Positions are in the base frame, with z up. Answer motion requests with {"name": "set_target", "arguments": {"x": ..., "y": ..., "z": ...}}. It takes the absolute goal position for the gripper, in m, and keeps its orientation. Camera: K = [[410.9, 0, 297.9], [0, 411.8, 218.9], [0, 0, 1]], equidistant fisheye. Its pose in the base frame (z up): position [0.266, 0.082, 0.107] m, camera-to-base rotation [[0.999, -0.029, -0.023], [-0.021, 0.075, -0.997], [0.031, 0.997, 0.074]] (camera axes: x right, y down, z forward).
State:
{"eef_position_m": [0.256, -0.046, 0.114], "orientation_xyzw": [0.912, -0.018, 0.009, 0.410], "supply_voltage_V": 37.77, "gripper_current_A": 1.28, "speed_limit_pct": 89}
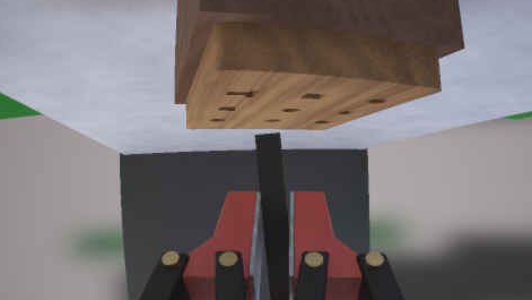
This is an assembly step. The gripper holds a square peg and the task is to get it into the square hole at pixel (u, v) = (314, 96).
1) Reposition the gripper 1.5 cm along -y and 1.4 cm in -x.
{"name": "set_target", "arguments": {"x": 0.242, "y": -0.061, "z": 0.114}}
